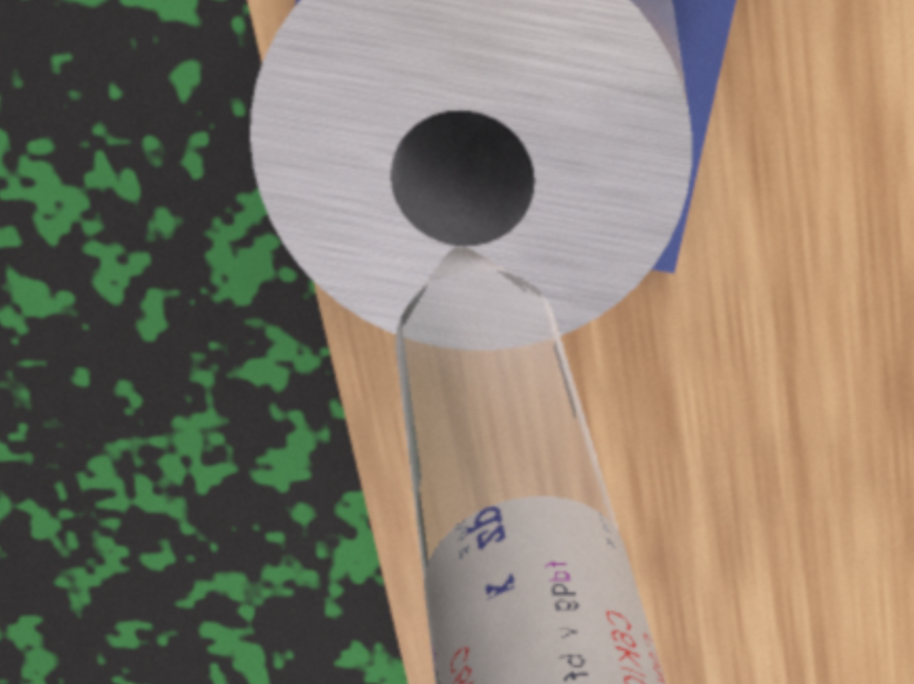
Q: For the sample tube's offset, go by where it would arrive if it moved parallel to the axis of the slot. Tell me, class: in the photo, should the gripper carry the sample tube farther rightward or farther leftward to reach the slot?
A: It should carry it farther leftward.

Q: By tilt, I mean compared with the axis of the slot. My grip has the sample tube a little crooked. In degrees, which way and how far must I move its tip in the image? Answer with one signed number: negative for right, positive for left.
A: -15°

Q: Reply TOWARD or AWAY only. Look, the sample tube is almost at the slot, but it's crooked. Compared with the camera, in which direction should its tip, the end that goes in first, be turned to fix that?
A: AWAY

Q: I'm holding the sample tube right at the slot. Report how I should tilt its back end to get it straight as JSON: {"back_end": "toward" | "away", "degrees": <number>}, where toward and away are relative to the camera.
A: {"back_end": "toward", "degrees": 4}
